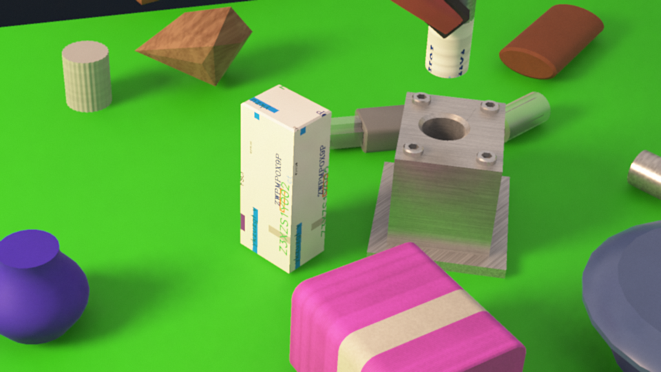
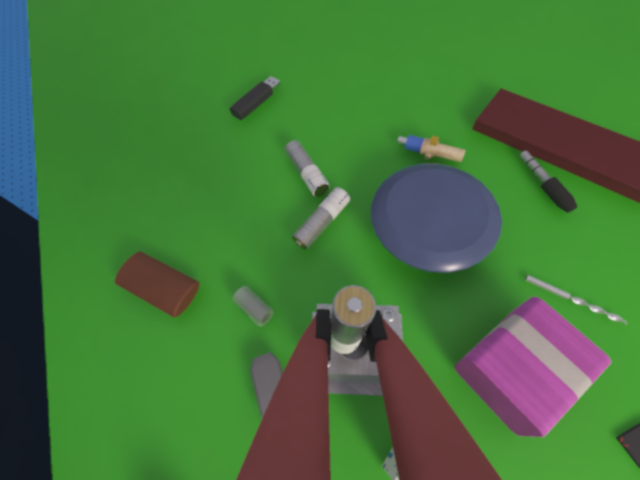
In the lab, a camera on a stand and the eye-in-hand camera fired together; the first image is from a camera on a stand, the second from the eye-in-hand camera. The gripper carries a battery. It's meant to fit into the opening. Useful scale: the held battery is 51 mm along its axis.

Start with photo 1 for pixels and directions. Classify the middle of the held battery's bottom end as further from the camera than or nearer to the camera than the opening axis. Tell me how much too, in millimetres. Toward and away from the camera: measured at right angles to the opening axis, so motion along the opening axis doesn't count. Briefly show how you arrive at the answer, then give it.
Tip at (446, 66), opening at (444, 126)
Gap along the axis ≈ 20.5 mm
Pushed straight in, it lands at (440, 118)
Its miss has a component of 7.1 px further from the camera
Scale that way ≈ 1.56 px/mm
Offset = 7.1 / 1.56 = 4.6 mm
=> 4.6 mm further
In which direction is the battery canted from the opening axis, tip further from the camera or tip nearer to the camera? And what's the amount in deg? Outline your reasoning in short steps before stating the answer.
If it were straight, the battery would be seen about 61° from end-on
It's seen about 56° from end-on
Its top leans 61 - 56 = 5° nearer to the camera, so its tip points further from the camera
=> 5° further
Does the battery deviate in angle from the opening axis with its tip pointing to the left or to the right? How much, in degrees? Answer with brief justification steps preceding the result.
Tip at (446, 66)
10 mm back along its center line: (449, 41)
If it were straight, that would be at (449, 39)
The difference has a component of 0.4 px to the left
At about 3.07 px/mm, that's 0.4 / 3.07 = 0.1 mm
Its top leans asin(0.1 / 10) = 1° that way, so its tip points to the right
=> 1° right
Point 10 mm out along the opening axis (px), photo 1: (447, 101)
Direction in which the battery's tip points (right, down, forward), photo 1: [-0.02, 0.76, 0.65]
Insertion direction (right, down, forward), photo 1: [-0.05, 0.81, 0.58]
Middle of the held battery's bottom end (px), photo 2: (343, 337)
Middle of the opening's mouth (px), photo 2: (353, 343)
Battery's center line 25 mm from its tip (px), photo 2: (348, 324)
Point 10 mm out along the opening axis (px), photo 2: (353, 339)
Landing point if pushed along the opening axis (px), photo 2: (344, 346)
